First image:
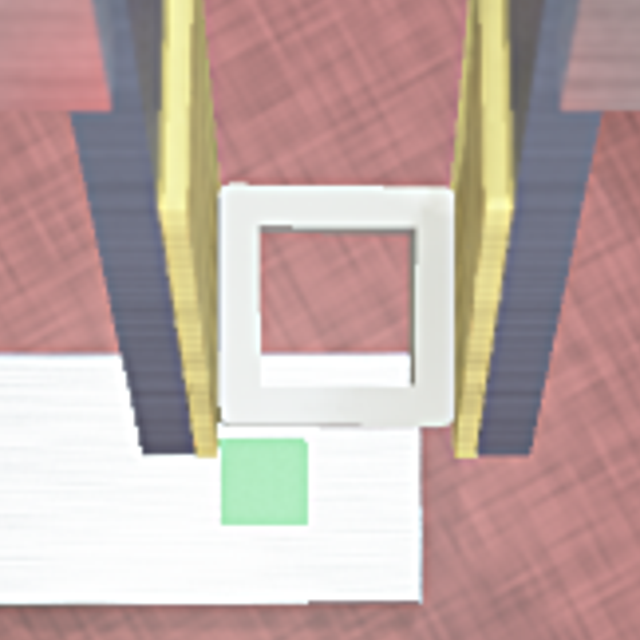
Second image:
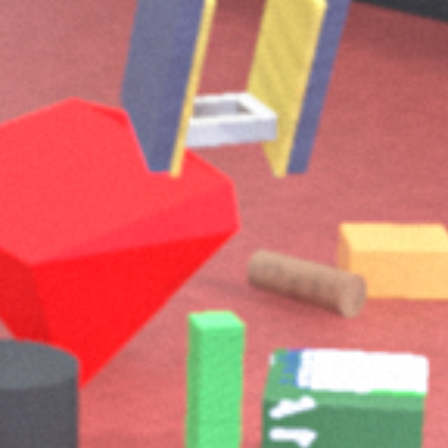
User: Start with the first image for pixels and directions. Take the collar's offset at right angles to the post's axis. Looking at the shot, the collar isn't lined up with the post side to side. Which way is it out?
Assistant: Right
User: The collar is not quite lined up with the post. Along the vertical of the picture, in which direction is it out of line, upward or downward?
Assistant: Upward
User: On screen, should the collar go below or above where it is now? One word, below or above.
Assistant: below
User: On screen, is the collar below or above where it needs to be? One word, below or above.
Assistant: above
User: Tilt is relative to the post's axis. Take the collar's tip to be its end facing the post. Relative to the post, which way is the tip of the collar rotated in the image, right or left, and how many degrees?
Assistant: Left, 3 degrees
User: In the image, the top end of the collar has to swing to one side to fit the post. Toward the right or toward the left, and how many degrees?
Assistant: Toward the left, 3°
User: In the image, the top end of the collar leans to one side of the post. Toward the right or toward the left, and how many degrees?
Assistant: Toward the right, 3°
